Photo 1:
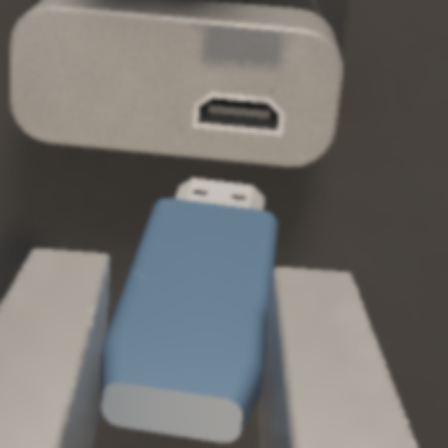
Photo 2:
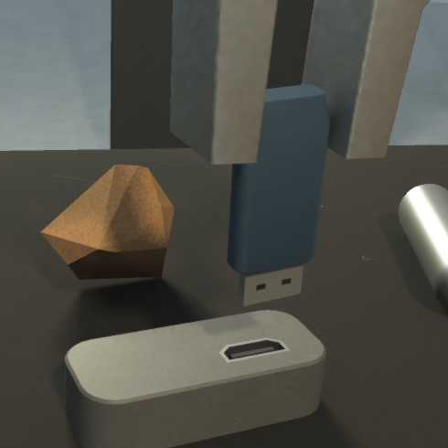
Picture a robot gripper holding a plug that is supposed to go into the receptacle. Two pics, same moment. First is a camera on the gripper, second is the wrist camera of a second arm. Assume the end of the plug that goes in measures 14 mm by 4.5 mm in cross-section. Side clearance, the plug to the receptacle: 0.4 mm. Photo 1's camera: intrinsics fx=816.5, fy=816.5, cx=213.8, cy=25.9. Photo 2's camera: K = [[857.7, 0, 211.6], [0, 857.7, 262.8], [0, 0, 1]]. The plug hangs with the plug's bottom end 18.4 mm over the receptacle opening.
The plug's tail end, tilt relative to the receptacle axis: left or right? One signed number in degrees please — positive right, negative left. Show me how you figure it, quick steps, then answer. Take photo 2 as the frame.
Leading end at (267, 295)
30 mm back along its center line: (278, 171)
If it were straight, that would be at (280, 166)
The difference has a component of 1.4 px left
At about 4.93 px/mm, that's 1.4 / 4.93 = 0.3 mm
Its tail end leans asin(0.3 / 30) = 1° that way, so its leading end points right
Answer: -1

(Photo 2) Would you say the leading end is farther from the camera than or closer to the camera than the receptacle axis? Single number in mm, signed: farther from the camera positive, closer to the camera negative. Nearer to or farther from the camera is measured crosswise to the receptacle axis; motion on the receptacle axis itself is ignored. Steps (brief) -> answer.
Photo 2: leading end at (267, 295), receptacle at (252, 349)
Photo 1: leading end at (221, 193), receptacle at (238, 113)
Let g be the gap along the axis, d the offset away from photo 2's camera, and s the offset to the right in photo 2
s ≈ 2.2 mm
In photo 2 it looks 12.1 mm out along the axis: 0.85 g + 0.52 d = 12.1
In photo 1 it looks 13.2 mm out along the axis: 0.36 g - 0.82 d + 0.45 s = 13.2
Solving: g = 18.4 mm, d = -6.8 mm
Answer: -6.8

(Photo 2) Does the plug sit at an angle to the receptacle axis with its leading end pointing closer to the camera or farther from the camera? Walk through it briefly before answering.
Leading end at (267, 295)
30 mm back along its center line: (278, 171)
If it were straight, that would be at (280, 166)
The difference has a component of 4.7 px closer to the camera
At about 1.64 px/mm, that's 4.7 / 1.64 = 2.9 mm
Its tail end leans asin(2.9 / 30) = 6° that way, so its leading end points farther from the camera
Answer: Farther
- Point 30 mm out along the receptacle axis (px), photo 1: (231, 186)
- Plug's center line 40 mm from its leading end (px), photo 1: (181, 369)
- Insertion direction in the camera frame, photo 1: [0.07, -0.26, 0.96]
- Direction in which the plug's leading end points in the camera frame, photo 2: [-0.04, 0.85, 0.52]
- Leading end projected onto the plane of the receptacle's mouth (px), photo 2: (260, 365)
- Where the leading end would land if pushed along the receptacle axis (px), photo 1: (227, 148)
